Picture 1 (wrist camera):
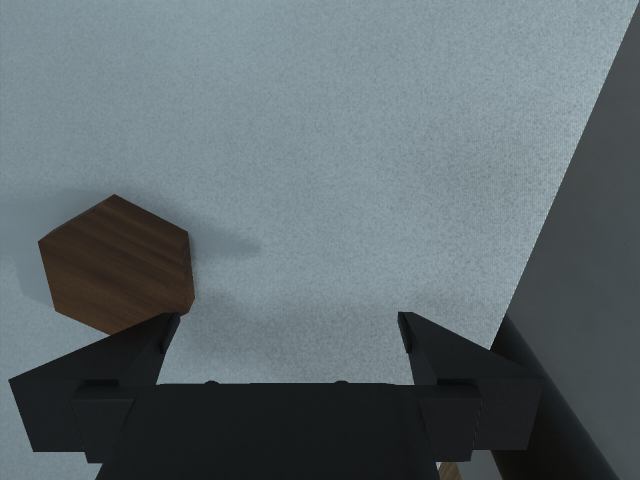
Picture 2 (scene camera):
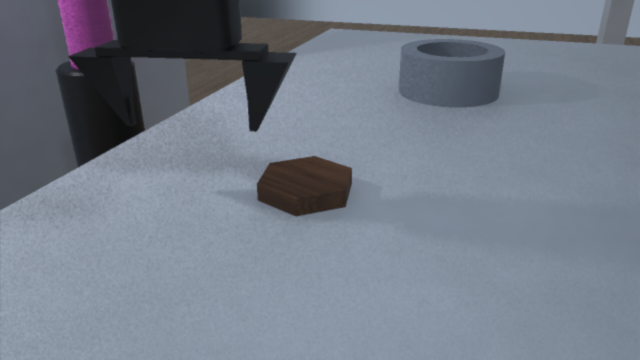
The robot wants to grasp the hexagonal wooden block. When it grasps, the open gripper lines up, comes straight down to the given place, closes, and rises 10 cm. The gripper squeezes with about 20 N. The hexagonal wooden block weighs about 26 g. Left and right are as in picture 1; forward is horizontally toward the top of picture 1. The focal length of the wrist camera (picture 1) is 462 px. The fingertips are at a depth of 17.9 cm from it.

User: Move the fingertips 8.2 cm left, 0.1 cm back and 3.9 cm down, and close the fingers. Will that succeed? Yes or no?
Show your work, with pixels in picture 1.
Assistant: Open fingertips: (24, 271) and (206, 271)
Their height above the table: 0.7 cm
Way in: clear.
The fingers overlap it by 0.6 cm from their tips.
Width at the pads: 6.1 cm
Once gripped, the pads press on it head-on.
Weight: about 26 g
Center of mass: (121, 271), 0.1 cm horizontally from the middle of where it's gripped
The pads can hold that.
Answer: Yes

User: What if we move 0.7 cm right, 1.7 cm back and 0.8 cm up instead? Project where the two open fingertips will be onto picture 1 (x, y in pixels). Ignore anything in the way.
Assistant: (198, 365) and (415, 364)

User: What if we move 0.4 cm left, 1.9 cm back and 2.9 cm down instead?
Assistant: (193, 314) and (376, 314)

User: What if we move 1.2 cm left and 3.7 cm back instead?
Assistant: (162, 391) and (362, 391)

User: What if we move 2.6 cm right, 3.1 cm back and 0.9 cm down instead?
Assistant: (254, 364) and (447, 363)
